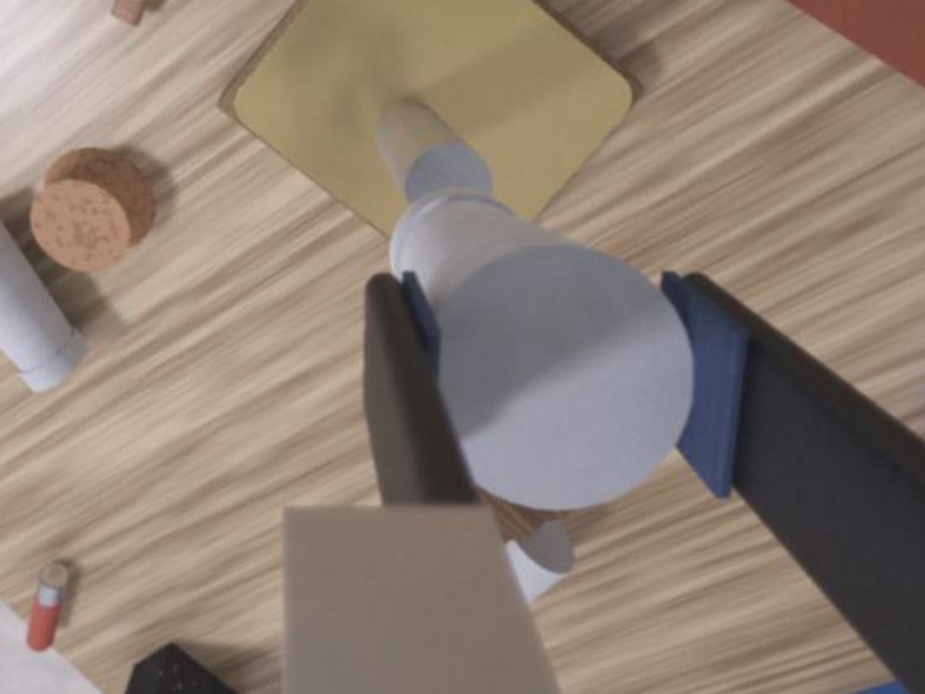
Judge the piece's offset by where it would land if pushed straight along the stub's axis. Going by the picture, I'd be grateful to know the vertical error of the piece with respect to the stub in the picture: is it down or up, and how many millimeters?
Down, 5.7 mm
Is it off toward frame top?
No
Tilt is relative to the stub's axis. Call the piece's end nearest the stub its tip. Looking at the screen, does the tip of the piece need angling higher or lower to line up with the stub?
Higher
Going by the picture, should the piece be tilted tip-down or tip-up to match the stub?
tip-up
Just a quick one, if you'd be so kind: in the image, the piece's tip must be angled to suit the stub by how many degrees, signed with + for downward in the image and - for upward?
-8°
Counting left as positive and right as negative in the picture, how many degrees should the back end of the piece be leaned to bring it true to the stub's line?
-3°
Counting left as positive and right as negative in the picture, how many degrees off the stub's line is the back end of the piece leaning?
3°
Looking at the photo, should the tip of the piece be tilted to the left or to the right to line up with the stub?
To the left.
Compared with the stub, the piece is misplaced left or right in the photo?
Left
